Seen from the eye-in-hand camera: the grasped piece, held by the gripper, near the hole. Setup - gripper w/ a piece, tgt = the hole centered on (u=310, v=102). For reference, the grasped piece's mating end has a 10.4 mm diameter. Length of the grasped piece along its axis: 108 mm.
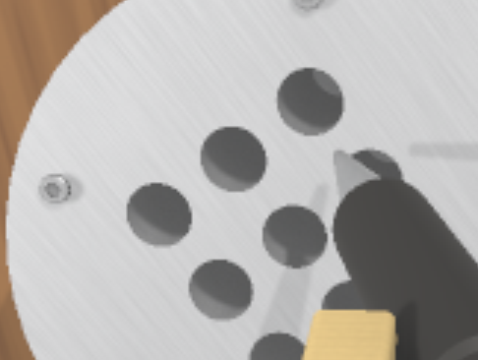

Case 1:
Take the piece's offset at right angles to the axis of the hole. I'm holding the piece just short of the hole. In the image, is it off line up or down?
down

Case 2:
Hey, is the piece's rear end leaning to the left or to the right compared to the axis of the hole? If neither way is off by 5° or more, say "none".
right

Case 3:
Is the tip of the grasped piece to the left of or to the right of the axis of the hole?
right

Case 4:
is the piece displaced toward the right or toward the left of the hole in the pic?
toward the right

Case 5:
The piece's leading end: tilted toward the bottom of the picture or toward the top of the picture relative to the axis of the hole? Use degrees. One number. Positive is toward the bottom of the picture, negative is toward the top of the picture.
-1

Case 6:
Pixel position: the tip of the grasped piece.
(339, 155)

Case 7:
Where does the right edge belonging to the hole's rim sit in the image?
(343, 102)

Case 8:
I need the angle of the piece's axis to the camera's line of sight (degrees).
14°

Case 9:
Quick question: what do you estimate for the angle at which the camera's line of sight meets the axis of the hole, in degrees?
12°

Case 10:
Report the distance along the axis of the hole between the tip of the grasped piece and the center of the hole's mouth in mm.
Hard to tell from nearly end-on: roughly 2 to 25 mm. A side view would settle it.

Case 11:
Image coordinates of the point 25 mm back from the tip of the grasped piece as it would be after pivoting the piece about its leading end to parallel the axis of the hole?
(320, 188)

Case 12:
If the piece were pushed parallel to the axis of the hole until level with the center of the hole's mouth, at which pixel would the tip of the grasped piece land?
(343, 148)
